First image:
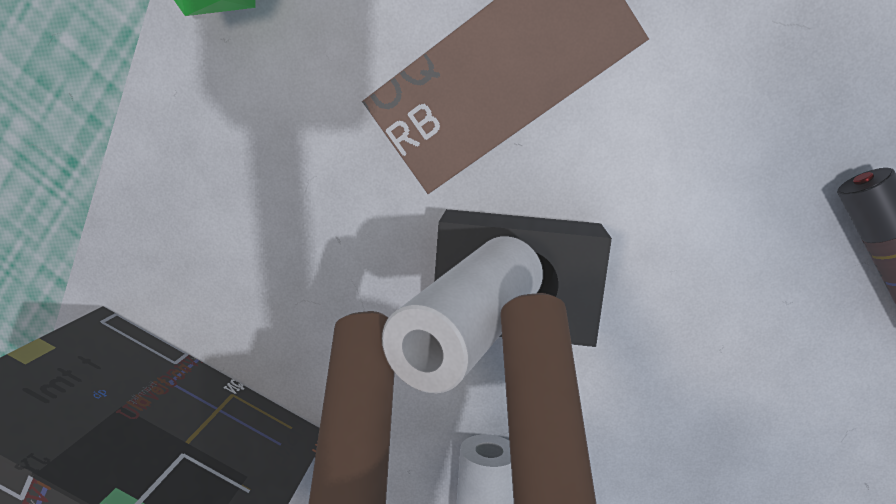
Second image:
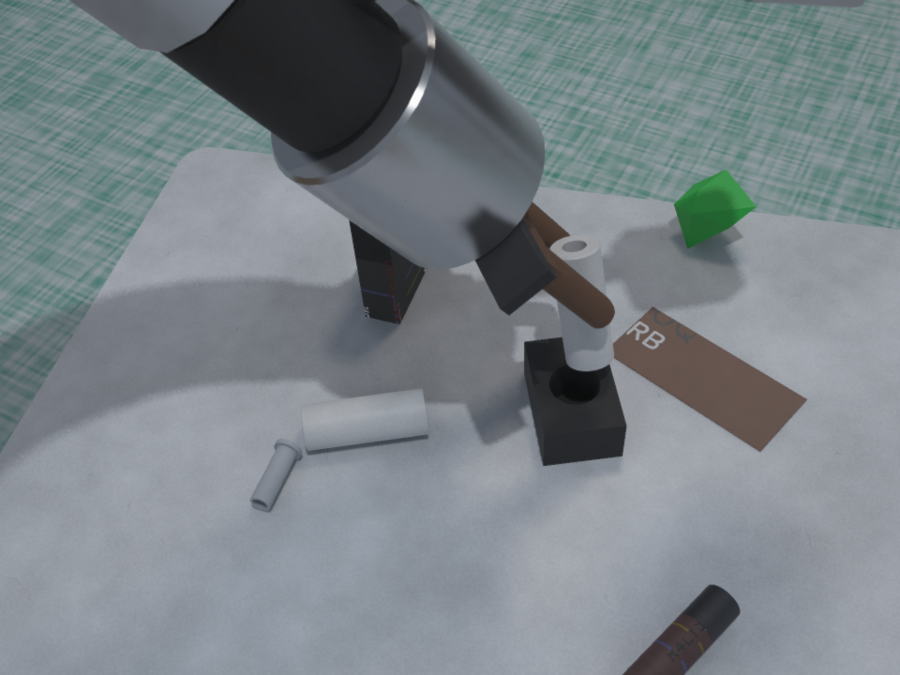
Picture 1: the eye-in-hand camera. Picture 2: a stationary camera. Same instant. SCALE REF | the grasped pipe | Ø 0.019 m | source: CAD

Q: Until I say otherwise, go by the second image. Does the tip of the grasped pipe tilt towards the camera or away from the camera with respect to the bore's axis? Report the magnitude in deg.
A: towards, 17 degrees

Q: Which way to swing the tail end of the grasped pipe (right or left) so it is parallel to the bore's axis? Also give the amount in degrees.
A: right, 10 degrees

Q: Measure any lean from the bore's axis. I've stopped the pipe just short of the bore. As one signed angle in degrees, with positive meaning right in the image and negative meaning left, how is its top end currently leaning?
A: -10°

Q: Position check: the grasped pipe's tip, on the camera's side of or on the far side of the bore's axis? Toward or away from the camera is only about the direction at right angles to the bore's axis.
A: far side

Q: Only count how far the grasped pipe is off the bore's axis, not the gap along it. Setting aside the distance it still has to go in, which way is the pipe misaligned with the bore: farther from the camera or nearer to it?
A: Farther

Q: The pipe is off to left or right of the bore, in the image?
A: Right

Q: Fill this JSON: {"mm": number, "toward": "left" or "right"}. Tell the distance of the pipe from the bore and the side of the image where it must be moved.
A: {"mm": 5.2, "toward": "left"}

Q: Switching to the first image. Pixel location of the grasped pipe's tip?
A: (508, 270)

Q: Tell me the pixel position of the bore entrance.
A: (522, 284)

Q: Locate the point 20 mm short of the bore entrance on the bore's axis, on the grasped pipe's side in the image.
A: (523, 307)

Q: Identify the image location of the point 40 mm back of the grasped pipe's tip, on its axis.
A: (443, 331)

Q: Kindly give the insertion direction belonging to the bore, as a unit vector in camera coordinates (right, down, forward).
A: [0.10, -0.24, 0.97]

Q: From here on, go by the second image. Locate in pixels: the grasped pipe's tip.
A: (589, 357)

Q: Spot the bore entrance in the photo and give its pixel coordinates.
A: (574, 384)

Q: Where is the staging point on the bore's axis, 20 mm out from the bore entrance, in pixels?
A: (576, 352)

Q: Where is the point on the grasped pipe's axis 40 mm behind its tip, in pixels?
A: (577, 269)

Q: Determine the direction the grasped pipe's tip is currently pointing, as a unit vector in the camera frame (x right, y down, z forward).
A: [0.19, 0.84, 0.51]

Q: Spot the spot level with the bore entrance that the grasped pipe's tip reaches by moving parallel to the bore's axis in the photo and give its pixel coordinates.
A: (588, 373)

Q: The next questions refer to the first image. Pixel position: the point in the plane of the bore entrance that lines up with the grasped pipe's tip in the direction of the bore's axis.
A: (508, 261)
